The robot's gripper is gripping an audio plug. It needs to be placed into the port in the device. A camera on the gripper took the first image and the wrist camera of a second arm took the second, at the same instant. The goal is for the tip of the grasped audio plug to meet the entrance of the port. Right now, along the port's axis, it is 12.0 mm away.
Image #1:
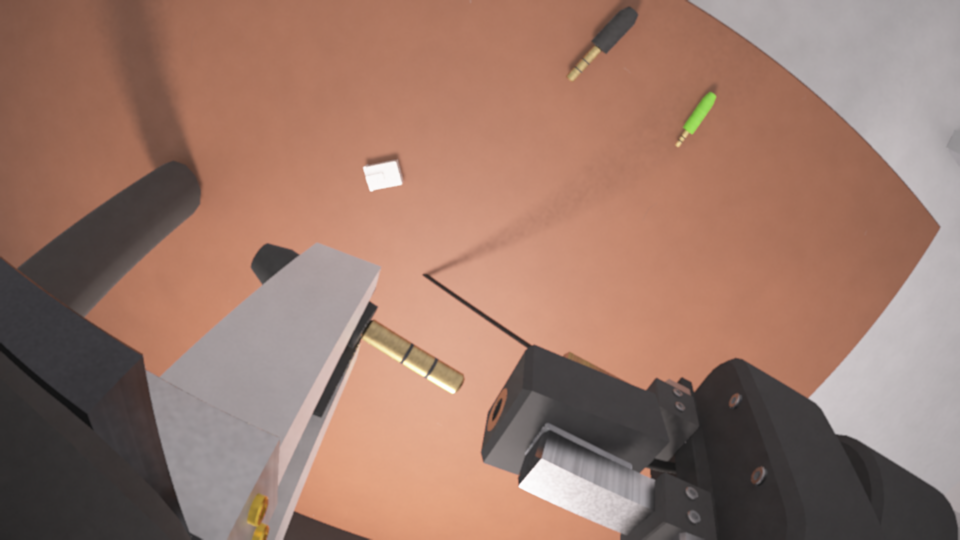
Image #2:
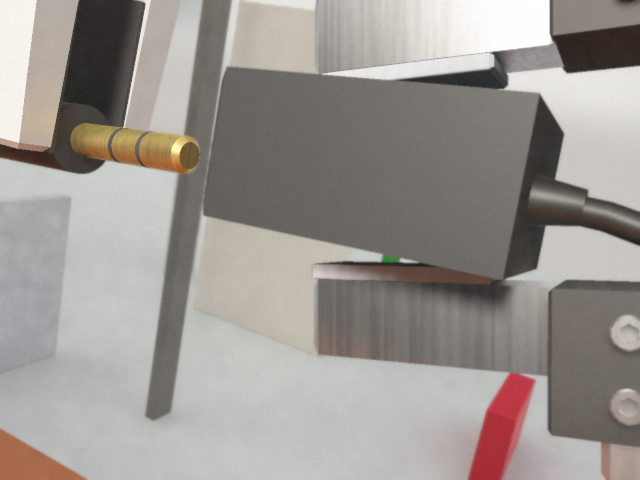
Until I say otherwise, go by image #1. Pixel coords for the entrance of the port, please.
(497, 409)
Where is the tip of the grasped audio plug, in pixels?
(460, 385)
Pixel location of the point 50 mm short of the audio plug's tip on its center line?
(303, 286)
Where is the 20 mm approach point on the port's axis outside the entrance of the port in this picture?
(429, 382)
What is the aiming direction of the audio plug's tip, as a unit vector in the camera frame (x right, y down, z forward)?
[0.84, 0.54, 0.11]
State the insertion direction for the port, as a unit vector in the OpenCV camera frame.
[0.91, 0.41, 0.05]
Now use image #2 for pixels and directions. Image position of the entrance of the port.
(245, 154)
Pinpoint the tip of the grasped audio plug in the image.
(189, 155)
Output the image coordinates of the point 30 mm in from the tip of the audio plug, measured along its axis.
(82, 139)
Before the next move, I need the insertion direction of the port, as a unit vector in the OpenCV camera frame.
[0.88, 0.19, -0.43]
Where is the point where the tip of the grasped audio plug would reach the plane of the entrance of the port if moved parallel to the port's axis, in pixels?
(250, 165)
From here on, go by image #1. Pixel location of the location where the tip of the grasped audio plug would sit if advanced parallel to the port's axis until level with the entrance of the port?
(500, 401)
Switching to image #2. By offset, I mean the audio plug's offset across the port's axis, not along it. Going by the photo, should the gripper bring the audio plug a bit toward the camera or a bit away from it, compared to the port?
A bit toward the camera, 1.9 mm.
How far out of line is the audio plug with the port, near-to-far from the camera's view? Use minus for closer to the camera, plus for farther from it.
+1.9 mm
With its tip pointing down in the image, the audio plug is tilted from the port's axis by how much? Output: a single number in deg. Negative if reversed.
-1
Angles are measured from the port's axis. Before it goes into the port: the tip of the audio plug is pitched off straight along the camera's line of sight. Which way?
Toward the lens
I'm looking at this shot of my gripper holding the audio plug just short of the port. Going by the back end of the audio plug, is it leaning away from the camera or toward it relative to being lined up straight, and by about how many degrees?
Away from the camera, 9°
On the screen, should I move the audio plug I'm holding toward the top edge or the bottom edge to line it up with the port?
top
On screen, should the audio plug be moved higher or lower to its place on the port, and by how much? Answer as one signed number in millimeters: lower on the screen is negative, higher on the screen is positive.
+1.5 mm
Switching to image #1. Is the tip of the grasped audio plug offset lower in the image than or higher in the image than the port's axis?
Higher
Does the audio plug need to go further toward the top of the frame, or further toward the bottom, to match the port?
Further toward the bottom
